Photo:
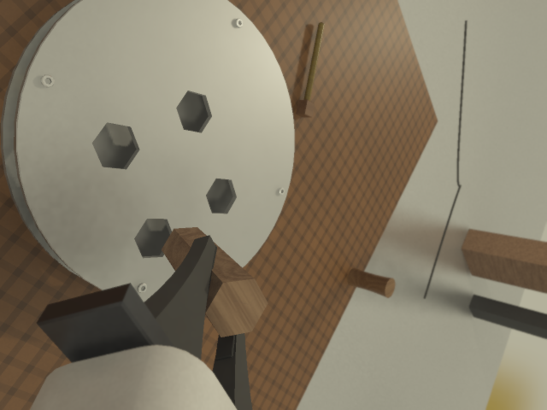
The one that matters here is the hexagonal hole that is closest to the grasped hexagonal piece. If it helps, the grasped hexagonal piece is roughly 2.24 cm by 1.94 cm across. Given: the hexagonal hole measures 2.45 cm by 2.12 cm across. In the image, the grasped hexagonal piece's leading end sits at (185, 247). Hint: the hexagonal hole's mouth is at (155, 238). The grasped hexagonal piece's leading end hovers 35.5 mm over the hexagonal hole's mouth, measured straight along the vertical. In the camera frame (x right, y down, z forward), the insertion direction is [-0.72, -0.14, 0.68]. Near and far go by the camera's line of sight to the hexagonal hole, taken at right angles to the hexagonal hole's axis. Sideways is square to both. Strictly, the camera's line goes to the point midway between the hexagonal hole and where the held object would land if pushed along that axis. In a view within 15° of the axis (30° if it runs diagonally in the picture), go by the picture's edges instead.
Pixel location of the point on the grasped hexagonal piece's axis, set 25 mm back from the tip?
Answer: (200, 265)
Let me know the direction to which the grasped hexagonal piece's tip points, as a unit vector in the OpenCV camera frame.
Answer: [-0.44, -0.21, 0.87]
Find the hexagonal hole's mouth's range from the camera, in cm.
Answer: 24.0 cm
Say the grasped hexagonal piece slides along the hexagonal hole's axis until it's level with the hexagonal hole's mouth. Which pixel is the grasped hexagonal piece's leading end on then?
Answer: (146, 233)
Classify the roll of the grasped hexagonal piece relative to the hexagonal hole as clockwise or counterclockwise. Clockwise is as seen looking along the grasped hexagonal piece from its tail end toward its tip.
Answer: counterclockwise
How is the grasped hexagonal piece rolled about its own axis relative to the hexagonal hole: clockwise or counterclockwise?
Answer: counterclockwise
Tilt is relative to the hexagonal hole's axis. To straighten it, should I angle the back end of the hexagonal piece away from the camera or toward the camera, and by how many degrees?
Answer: Away from the camera, 17 degrees
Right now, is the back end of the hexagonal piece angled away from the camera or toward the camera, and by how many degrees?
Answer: Toward the camera, 17 degrees
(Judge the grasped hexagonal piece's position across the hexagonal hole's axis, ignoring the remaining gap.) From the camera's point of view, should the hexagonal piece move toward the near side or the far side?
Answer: Toward the far side.
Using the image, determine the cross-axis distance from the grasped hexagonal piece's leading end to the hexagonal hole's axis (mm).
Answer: 6.2
